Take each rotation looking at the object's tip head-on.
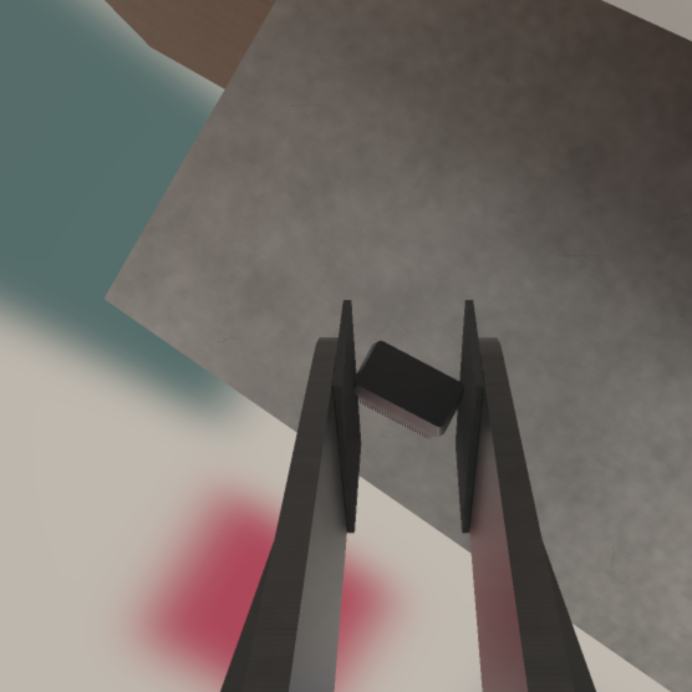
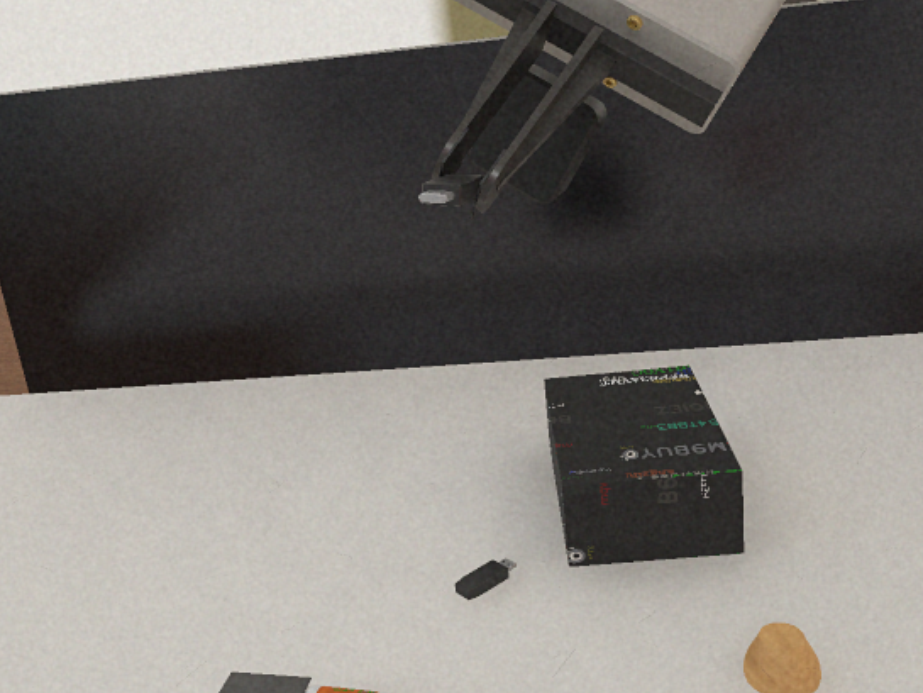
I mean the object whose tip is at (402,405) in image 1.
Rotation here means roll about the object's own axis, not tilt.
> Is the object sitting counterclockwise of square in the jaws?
yes

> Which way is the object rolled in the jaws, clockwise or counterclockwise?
counterclockwise
